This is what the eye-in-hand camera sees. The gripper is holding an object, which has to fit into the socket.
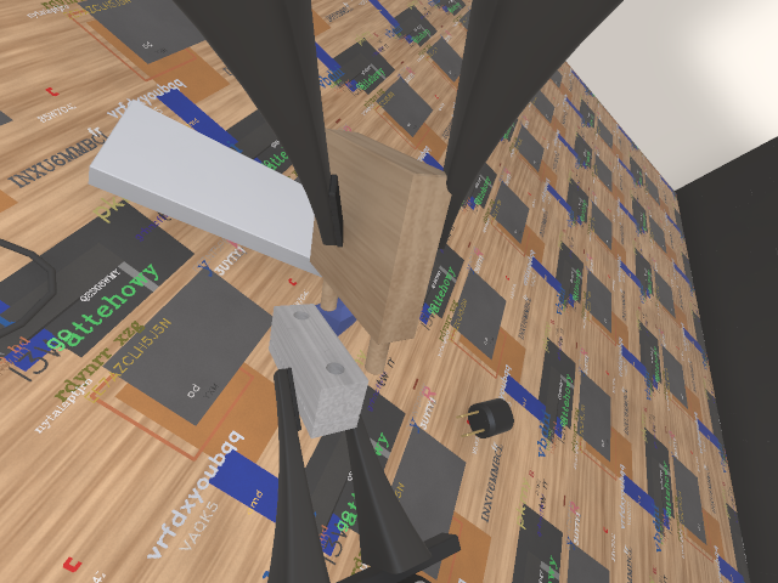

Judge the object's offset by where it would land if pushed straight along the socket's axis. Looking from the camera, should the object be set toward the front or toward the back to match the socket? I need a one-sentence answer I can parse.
It should be set toward the back.

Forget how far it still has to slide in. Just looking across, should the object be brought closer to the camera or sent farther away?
farther away

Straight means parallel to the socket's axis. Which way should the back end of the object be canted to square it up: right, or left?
It should be canted right.

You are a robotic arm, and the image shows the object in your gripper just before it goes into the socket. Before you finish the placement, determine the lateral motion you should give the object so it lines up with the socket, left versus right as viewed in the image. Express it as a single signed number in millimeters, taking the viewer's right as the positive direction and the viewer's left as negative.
-11.1 mm

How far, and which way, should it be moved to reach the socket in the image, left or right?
11.1 mm left

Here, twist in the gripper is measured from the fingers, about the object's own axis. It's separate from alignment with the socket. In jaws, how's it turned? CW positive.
-30°

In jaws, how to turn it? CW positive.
+30°

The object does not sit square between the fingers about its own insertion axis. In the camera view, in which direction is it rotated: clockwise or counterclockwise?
Counterclockwise

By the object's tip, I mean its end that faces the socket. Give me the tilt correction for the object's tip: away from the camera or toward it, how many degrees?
Toward the camera, 2°
